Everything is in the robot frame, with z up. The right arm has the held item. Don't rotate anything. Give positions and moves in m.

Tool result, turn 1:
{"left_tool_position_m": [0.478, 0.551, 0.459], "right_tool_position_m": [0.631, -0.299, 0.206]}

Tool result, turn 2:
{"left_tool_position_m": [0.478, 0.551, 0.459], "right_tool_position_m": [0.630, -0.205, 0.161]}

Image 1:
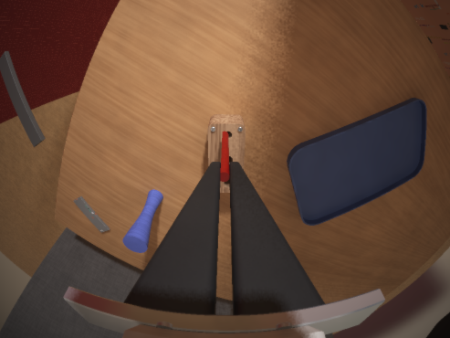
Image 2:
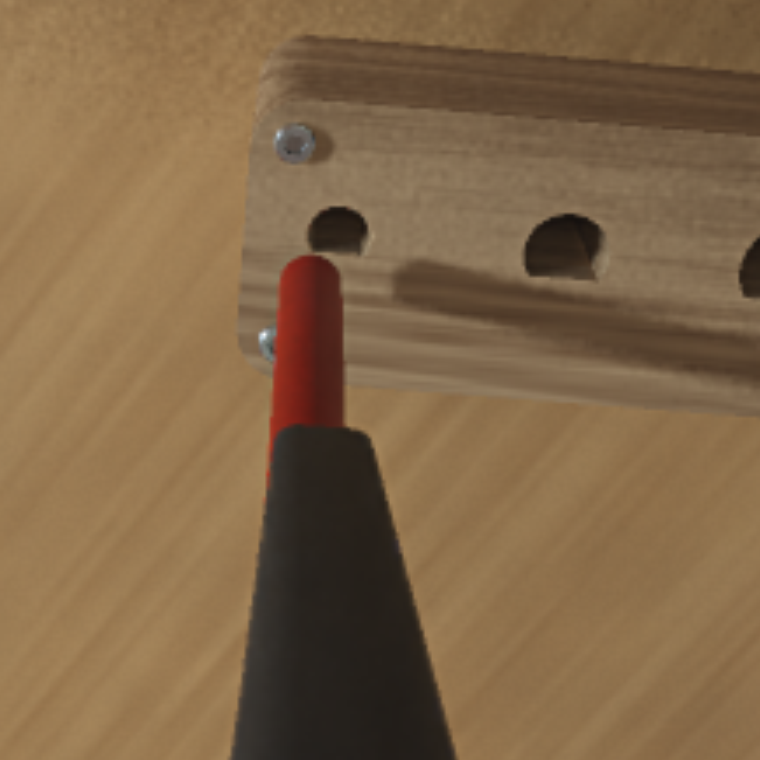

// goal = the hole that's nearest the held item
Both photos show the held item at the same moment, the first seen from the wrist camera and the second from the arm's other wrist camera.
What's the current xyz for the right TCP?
[0.630, -0.205, 0.161]
